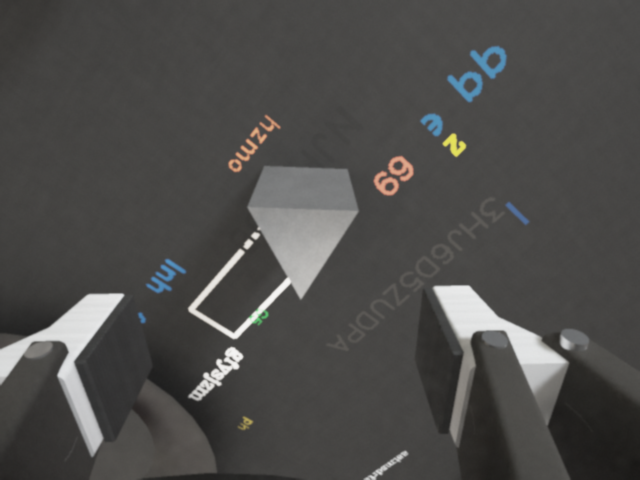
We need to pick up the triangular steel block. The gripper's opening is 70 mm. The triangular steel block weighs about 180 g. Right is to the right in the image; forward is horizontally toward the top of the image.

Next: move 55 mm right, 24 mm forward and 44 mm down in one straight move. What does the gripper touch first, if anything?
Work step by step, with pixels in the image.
Path of the gripper's tip: (281, 328) to (454, 181)
Height above the table: 71 mm to 26 mm
After 46 mm, a finger hits the triangular steel block at (280, 264).
Answer: The triangular steel block

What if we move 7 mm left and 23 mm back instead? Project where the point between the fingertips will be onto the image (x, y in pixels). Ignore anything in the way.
(258, 393)

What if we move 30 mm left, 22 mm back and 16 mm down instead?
(192, 353)

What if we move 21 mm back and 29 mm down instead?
(290, 322)

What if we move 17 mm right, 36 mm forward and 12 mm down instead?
(349, 178)

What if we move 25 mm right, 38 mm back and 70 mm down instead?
(351, 295)

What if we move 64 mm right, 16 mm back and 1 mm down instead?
(514, 371)

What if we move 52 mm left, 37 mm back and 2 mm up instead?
(109, 435)

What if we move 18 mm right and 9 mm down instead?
(349, 307)
